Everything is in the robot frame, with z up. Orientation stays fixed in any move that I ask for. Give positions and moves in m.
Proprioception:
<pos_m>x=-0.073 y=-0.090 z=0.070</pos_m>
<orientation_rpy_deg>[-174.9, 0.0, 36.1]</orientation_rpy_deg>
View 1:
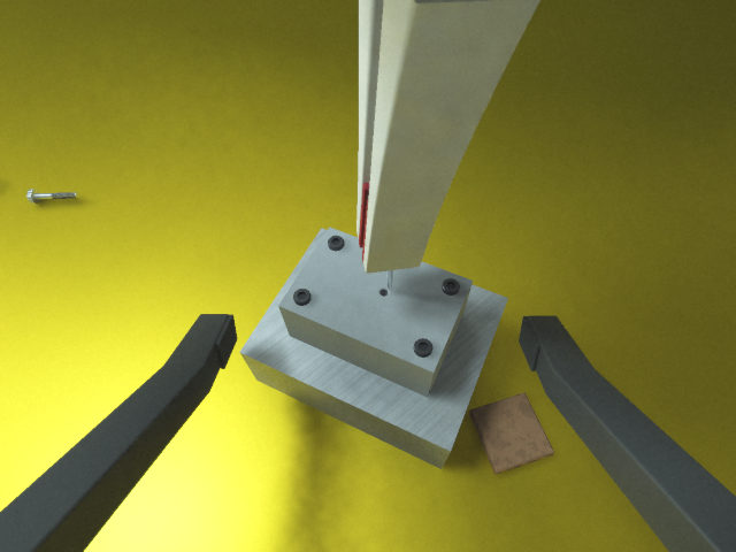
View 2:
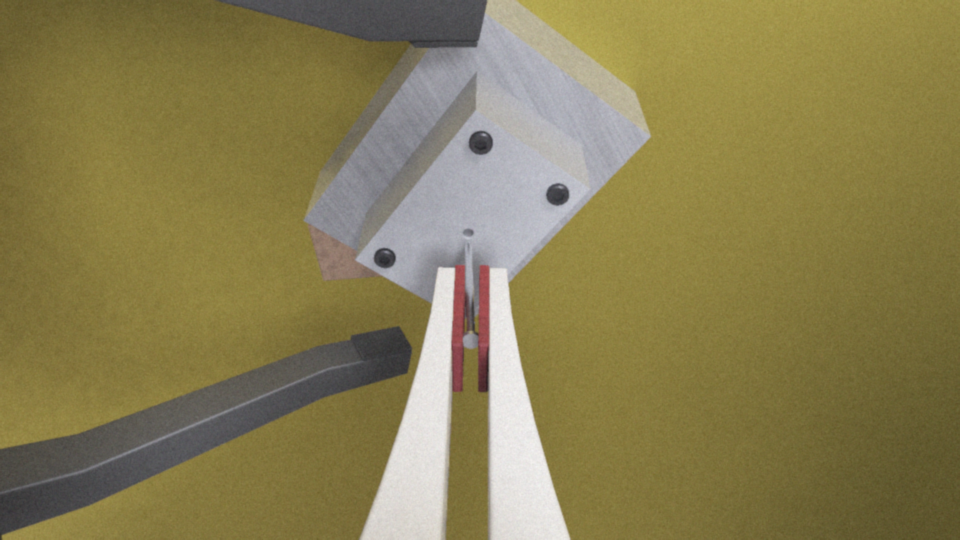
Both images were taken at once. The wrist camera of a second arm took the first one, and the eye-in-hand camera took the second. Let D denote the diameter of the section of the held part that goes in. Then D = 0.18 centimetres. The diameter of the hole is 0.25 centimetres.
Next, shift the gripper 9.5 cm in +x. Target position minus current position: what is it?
x=0.095 y=0.000 z=0.000
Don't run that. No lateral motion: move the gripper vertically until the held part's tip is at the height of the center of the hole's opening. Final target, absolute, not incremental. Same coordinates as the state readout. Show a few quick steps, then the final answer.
Now at x=-0.073 y=-0.090 z=0.070
Move by x=0.000 y=0.000 z=-0.001
x: -0.073 + 0.000 = -0.073
y: -0.090 + 0.000 = -0.090
z: 0.070 - 0.001 = 0.069
So: x=-0.073 y=-0.090 z=0.069
